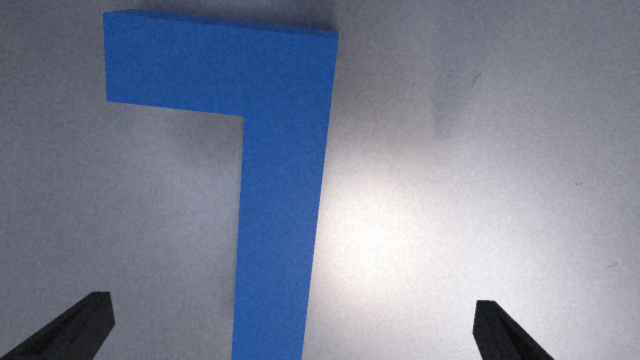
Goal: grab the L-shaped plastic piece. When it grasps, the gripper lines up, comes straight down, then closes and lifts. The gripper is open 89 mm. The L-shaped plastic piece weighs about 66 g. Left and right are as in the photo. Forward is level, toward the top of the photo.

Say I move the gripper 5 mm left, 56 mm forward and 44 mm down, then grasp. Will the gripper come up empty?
Yes.
